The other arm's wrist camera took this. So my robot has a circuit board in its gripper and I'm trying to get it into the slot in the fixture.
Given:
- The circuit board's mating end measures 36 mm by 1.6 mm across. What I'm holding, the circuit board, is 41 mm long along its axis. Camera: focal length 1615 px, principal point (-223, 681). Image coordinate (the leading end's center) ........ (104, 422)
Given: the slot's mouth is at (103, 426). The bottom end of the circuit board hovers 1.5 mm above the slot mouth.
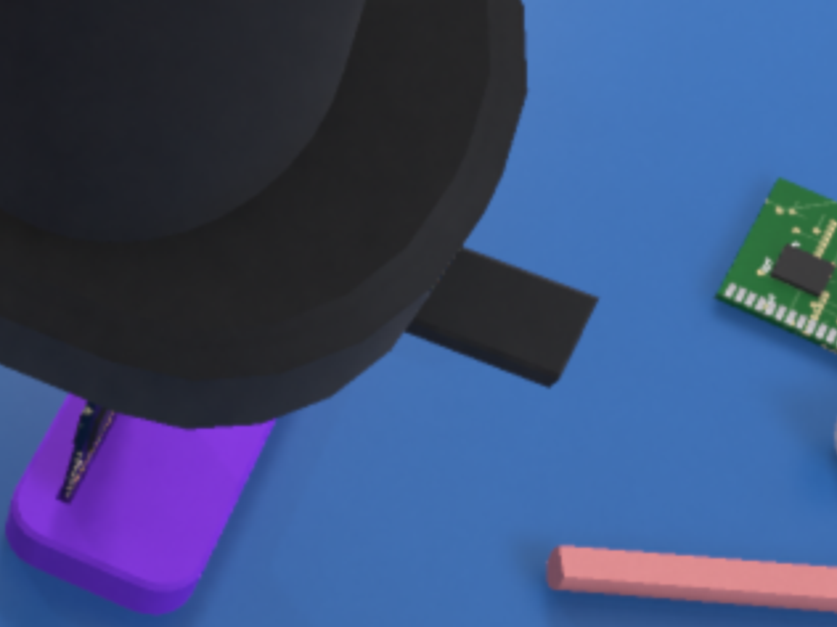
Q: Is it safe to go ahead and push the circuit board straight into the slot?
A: Yes. It's lined up and straight, so slide it straight in.
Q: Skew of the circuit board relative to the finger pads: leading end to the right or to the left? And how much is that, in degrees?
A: Unclear from this view: somewhere between 27° left and 6° right. I'd look again from closer, or from another side.
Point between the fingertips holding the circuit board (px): (136, 315)
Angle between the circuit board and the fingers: 29°
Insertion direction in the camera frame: [0.00, 0.46, 0.89]
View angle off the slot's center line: 38°
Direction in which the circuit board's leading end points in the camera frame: [0.00, 0.46, 0.89]
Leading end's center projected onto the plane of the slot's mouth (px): (102, 427)
